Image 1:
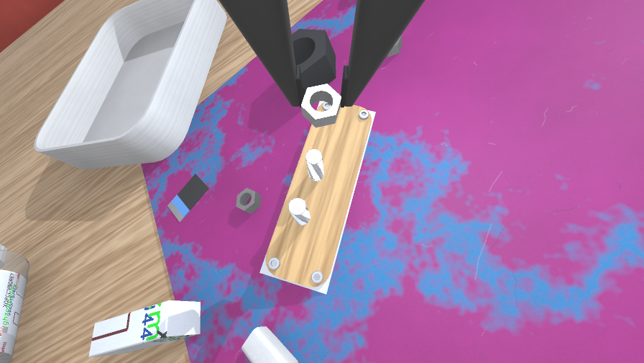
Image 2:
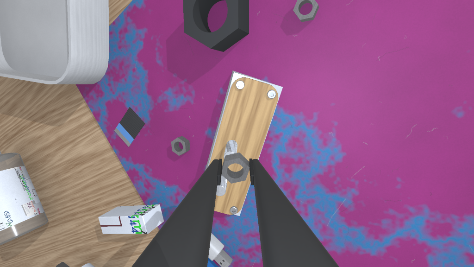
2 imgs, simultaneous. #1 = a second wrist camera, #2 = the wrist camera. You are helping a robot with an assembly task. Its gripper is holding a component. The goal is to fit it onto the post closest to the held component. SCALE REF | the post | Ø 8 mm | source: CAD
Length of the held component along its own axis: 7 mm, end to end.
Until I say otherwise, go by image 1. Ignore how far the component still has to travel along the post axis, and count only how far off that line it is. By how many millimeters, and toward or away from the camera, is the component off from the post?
6.3 mm away from the camera.
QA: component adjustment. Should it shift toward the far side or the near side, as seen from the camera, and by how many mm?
Near side, 6.3 mm
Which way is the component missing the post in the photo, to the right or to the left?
It's missing it to the right.
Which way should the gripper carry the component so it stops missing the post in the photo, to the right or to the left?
It should carry it to the left.
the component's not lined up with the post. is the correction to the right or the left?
to the left
